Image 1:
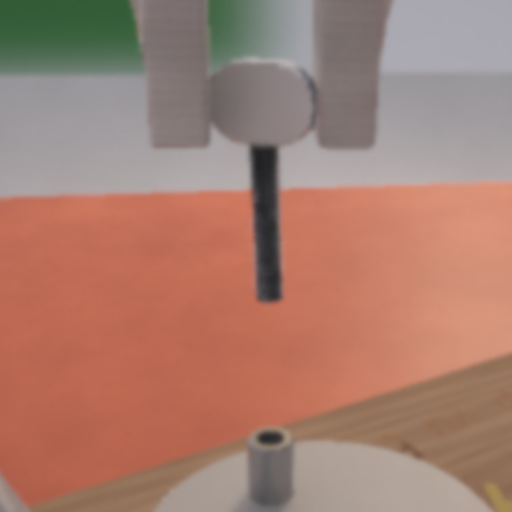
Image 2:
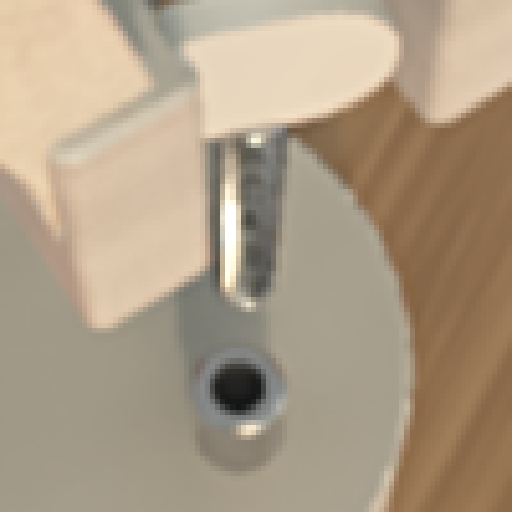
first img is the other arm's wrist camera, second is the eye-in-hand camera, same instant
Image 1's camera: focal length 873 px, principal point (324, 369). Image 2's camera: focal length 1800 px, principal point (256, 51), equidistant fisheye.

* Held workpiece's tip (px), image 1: (269, 298)
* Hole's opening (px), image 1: (270, 438)
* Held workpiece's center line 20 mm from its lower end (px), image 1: (265, 184)
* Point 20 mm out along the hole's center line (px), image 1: (270, 341)
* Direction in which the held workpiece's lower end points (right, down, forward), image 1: [0.01, 0.88, 0.48]
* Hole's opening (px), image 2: (238, 387)
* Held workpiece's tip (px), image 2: (243, 279)
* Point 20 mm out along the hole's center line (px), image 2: (236, 304)
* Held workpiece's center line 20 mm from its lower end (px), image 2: (249, 157)
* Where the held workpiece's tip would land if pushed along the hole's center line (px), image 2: (245, 397)
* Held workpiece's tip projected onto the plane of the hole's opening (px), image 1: (270, 434)

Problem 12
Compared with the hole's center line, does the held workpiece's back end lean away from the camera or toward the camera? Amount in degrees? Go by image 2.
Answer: 1.0° away

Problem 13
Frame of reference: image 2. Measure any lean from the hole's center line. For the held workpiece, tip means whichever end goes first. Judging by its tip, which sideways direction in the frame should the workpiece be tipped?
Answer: Right

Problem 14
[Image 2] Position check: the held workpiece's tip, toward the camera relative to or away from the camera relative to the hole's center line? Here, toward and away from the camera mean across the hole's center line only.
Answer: Toward

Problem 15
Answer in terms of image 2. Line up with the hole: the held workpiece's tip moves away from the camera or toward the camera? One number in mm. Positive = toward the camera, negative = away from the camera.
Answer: -1.0

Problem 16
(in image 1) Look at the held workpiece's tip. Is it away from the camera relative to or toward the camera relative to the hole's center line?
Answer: Away

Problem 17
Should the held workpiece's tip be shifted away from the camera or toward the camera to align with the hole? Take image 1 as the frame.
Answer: Toward
